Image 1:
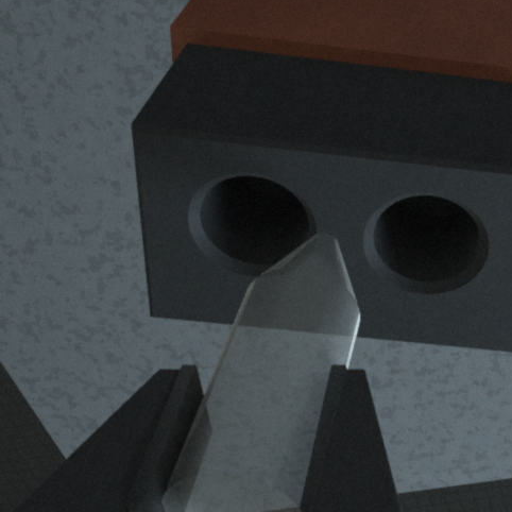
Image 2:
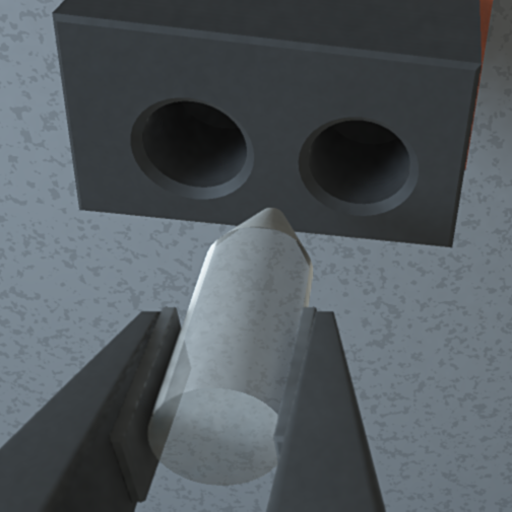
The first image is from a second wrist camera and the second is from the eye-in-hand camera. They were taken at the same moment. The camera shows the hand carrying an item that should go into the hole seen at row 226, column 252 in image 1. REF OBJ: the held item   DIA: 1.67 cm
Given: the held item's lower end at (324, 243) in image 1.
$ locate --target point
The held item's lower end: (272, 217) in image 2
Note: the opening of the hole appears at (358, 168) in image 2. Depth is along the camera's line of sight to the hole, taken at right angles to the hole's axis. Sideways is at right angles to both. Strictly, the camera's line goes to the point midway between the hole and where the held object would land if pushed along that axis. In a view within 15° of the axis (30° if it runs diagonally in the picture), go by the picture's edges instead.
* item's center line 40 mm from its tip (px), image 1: (255, 454)
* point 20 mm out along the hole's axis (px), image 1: (222, 304)
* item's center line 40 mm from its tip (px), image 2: (230, 386)
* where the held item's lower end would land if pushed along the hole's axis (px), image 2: (282, 185)
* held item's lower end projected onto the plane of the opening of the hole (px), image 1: (334, 208)

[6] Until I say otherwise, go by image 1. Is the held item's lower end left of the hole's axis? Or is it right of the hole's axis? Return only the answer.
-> right

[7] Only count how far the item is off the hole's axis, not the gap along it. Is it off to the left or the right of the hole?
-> right

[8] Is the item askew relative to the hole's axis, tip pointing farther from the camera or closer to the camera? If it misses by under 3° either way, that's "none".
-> closer

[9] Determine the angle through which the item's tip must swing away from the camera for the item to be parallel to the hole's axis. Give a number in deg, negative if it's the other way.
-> +5.2

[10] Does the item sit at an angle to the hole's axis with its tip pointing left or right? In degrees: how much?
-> right, 1.6°

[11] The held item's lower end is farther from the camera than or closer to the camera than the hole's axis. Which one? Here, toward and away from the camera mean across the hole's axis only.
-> closer

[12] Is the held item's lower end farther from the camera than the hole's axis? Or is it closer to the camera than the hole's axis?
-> closer

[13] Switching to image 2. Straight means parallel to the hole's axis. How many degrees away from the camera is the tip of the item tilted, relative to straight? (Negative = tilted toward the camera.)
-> 5.0°

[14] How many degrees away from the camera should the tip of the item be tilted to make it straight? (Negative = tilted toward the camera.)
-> -5.0°

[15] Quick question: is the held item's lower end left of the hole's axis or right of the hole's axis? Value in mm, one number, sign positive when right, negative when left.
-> -12.4
